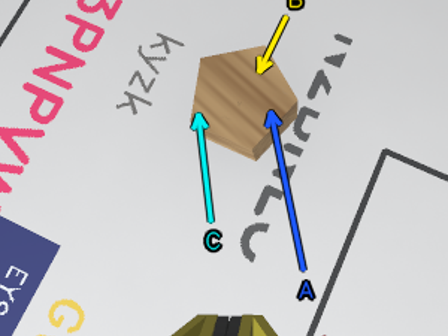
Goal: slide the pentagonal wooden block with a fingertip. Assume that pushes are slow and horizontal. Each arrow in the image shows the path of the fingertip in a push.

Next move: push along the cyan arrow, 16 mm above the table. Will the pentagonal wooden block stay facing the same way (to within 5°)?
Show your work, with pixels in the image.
The push goes from (210, 220) to (198, 115).
In the image, it goes mostly up.
The center of mass is at (244, 103).
The push's line passes left of the center of mass.
Pushing up, left of the center of mass, turns it clockwise.
Answer: No.
